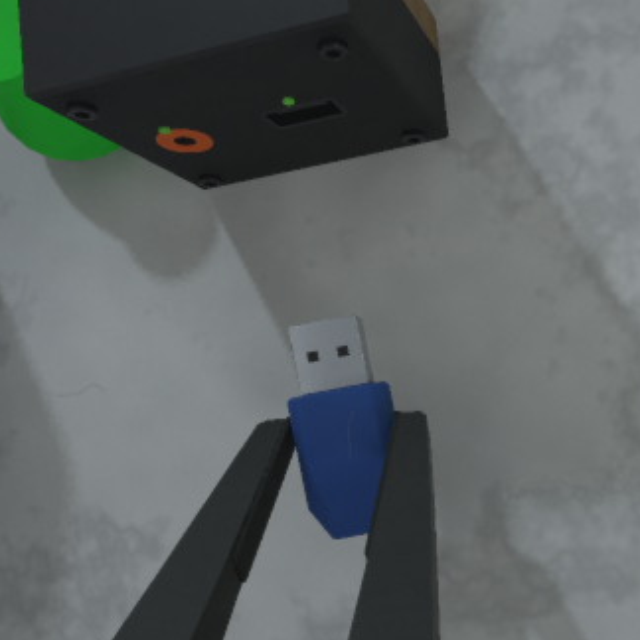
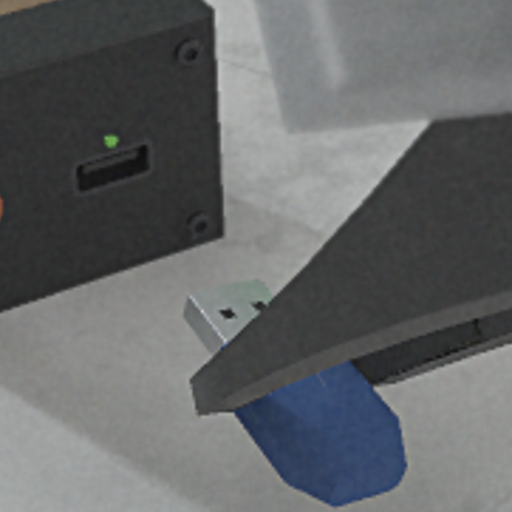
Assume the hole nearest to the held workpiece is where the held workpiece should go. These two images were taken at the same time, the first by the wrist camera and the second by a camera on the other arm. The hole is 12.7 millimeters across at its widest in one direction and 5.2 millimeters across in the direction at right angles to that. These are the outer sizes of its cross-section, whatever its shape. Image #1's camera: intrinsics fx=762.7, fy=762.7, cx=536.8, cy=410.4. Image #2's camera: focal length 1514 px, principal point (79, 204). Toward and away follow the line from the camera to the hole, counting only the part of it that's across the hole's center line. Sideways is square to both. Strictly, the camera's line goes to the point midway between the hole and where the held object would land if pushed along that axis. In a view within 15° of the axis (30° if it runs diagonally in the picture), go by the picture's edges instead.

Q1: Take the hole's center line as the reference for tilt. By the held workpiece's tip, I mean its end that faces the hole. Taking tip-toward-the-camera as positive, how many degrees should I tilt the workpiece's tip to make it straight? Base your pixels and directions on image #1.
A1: -5.3 degrees
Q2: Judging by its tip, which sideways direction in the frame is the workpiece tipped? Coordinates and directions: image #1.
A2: Left
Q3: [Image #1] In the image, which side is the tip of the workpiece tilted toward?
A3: Left
